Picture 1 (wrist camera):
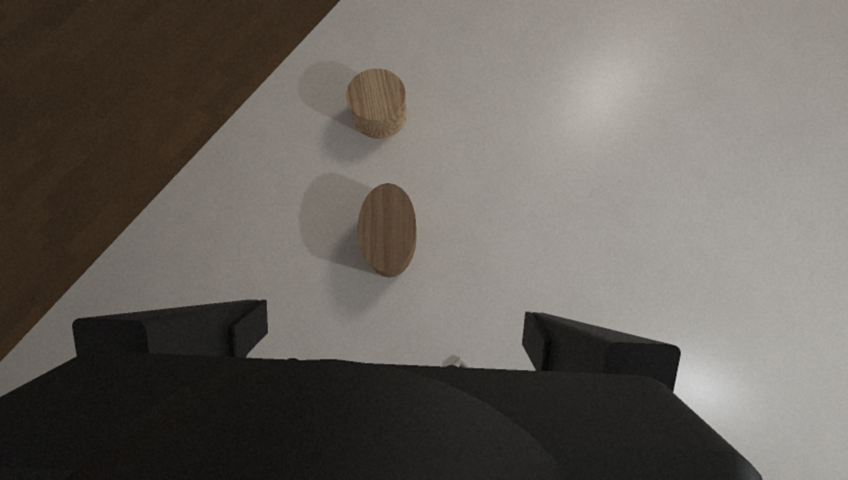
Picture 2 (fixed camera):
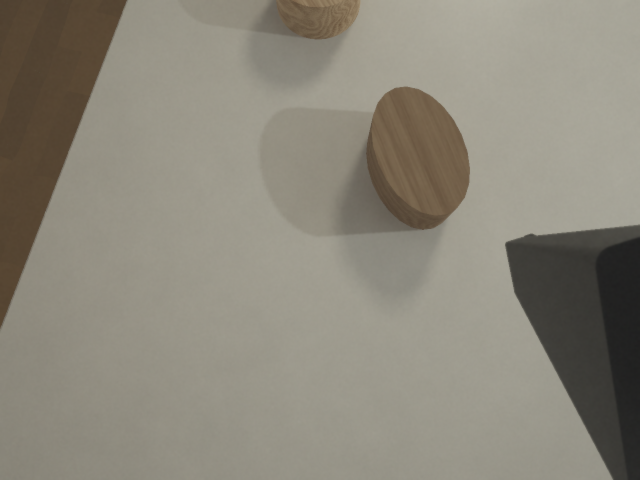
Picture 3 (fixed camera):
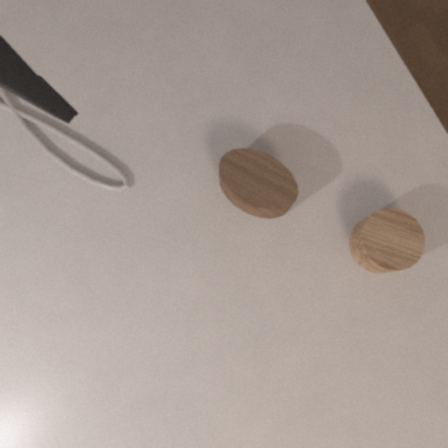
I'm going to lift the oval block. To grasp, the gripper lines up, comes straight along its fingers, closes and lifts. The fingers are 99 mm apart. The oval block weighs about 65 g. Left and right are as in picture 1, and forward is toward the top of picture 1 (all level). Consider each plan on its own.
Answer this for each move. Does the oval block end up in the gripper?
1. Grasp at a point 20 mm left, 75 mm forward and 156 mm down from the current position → Yes
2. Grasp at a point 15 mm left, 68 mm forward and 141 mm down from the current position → No
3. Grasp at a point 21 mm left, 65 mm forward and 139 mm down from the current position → No
